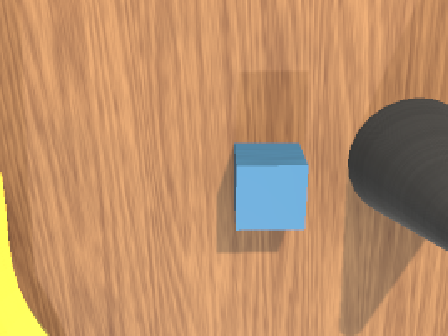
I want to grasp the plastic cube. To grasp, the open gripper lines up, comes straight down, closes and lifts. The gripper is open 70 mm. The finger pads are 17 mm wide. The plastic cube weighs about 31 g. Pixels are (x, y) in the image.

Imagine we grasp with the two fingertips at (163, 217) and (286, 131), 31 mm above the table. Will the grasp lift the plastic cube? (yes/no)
no
